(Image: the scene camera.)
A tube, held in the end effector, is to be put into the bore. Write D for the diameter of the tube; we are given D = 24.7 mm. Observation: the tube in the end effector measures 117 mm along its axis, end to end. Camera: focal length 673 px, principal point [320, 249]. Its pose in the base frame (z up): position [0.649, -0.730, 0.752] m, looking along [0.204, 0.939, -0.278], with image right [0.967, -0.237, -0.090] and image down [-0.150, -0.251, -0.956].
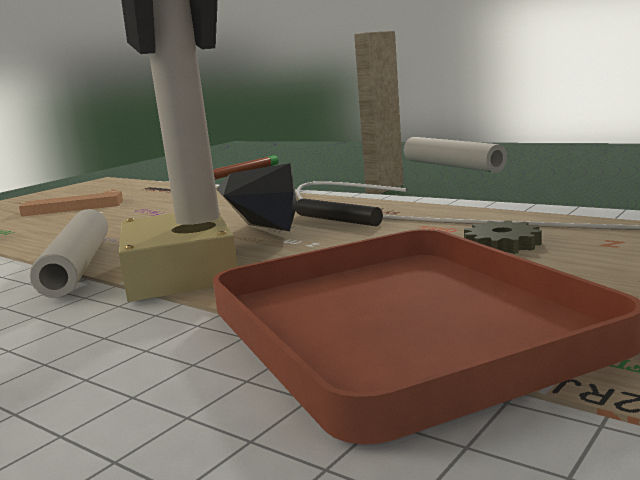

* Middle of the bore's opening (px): [193, 227]
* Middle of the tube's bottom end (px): [197, 218]
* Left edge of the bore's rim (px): [171, 230]
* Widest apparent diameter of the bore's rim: 45 px
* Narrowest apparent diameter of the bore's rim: 10 px
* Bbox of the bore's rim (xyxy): [171, 221, 216, 233]
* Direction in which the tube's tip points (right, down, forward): [0.10, 0.96, 0.28]
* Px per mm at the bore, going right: 1.8
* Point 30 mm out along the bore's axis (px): [186, 174]
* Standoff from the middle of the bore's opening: 3.7 mm
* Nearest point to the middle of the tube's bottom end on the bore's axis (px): [192, 221]
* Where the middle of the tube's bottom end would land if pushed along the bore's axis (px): [198, 225]

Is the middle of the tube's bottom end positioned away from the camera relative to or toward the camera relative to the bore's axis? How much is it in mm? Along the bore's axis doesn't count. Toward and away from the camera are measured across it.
Unclear from this view: somewhere between 1.0 mm away and 12.0 mm away. A closer look or another angle would help.

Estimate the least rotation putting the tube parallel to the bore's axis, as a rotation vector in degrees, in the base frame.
[0, 0, 0]

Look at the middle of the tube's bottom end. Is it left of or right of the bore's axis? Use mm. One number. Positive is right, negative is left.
2.9

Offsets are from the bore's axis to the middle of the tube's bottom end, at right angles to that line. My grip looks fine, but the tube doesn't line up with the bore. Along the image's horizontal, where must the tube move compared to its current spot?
To the left of it.

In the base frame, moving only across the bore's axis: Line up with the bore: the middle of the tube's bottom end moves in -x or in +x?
-x

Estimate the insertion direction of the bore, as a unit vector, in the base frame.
[0.00, 0.00, -1.00]

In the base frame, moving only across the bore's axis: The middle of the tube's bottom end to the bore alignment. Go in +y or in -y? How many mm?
Can't tell exactly from this view: probably between 7.0 mm -y and 4.0 mm +y. A closer look or another angle would help.
